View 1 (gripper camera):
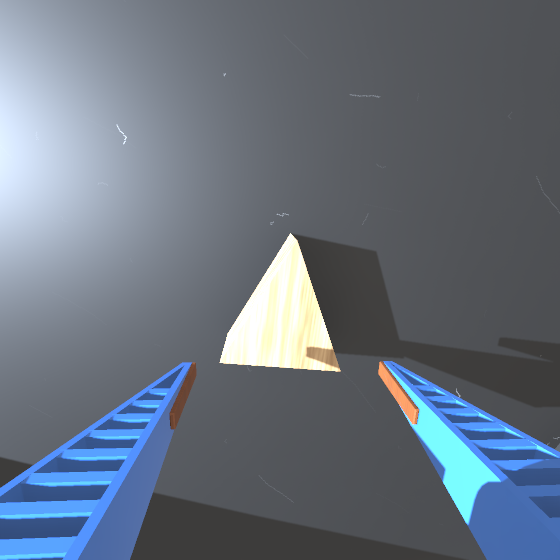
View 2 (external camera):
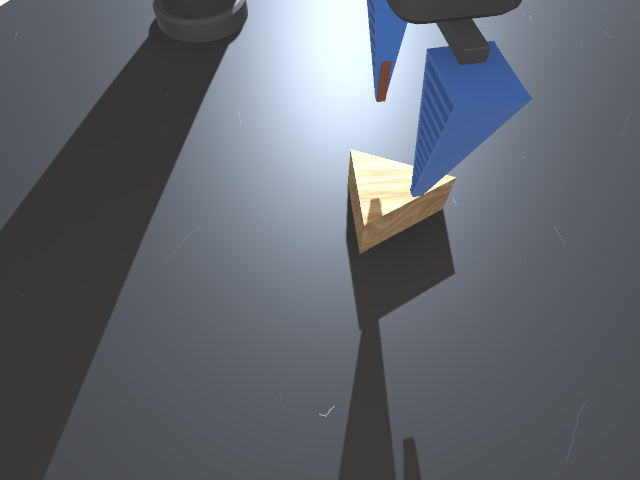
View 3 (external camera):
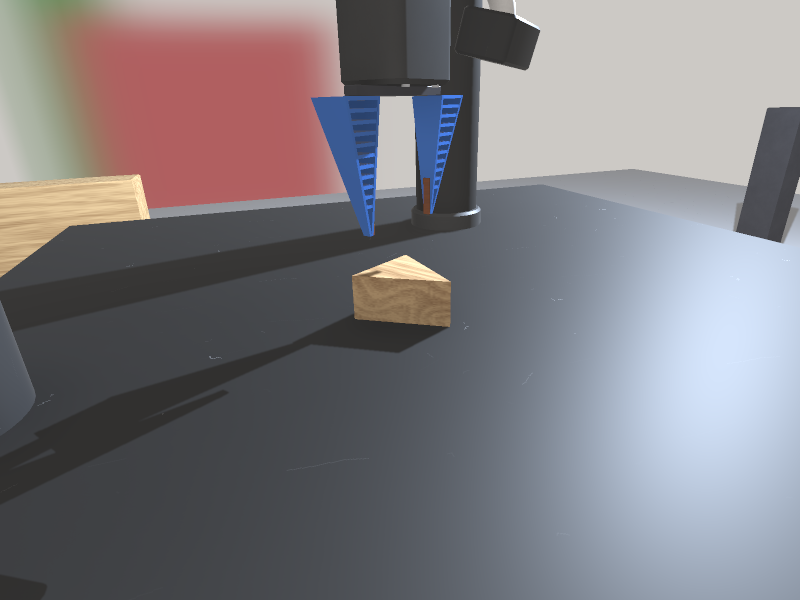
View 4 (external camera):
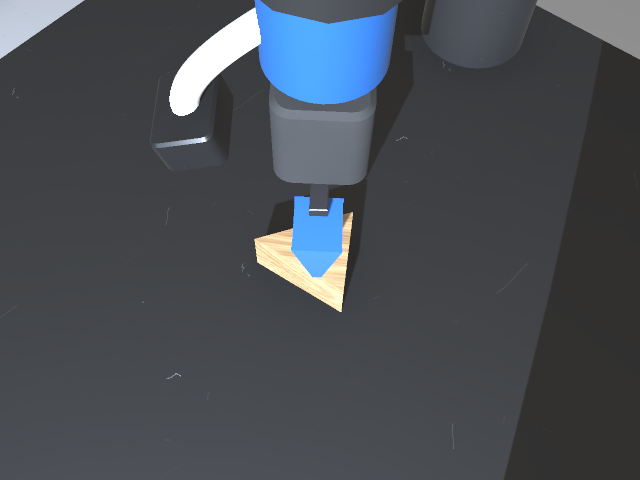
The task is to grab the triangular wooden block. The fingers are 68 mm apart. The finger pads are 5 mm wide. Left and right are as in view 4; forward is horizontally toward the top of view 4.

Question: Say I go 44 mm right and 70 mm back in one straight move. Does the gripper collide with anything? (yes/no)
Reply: no
